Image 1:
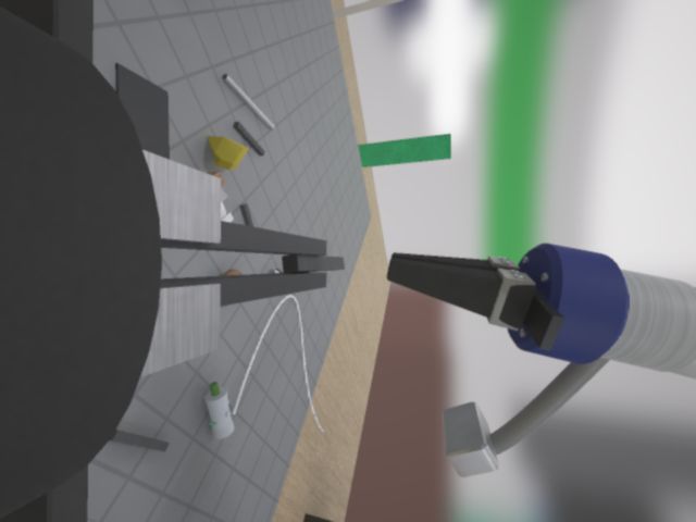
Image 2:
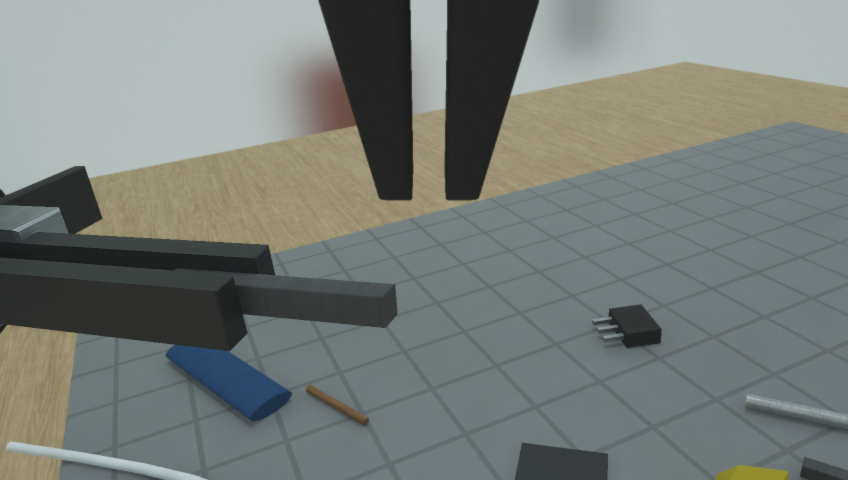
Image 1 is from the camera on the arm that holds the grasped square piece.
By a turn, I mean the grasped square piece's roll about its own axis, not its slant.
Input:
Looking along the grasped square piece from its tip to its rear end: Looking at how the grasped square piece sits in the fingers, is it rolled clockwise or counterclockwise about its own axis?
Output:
clockwise
